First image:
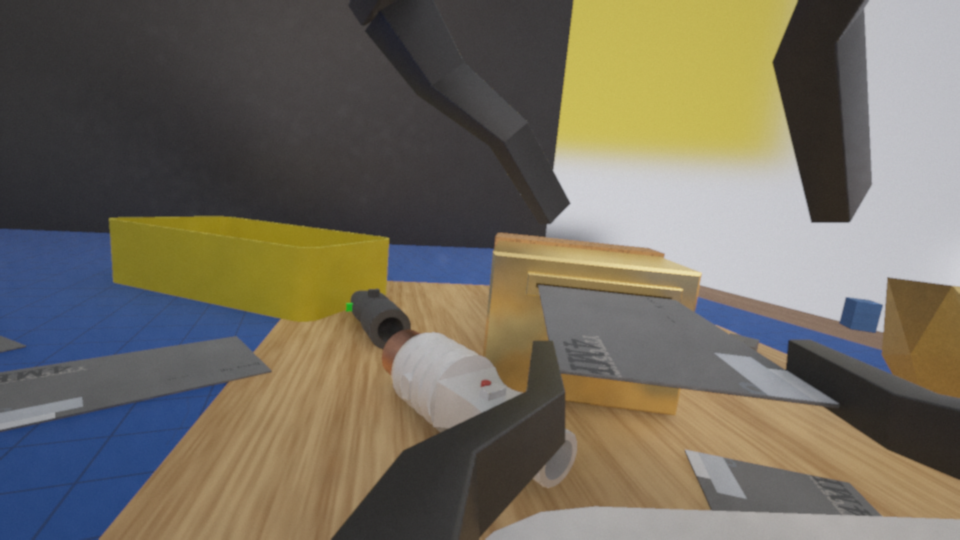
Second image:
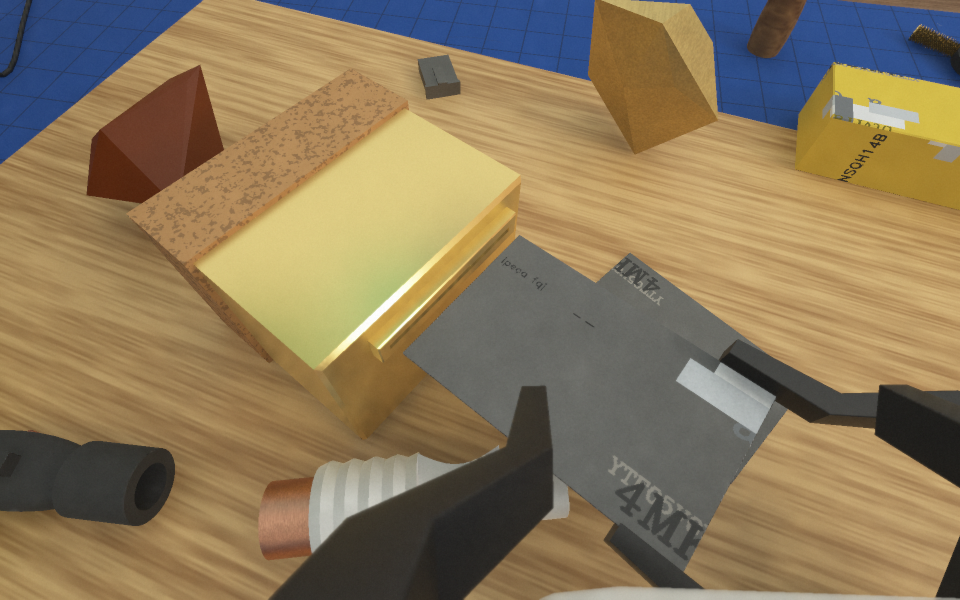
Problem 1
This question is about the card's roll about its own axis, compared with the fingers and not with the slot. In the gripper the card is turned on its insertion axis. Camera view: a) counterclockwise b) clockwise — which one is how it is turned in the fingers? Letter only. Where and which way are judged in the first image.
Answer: b

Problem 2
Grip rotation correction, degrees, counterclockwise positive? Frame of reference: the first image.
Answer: +7°

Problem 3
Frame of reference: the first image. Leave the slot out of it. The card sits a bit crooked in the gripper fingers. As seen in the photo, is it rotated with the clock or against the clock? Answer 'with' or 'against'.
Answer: with
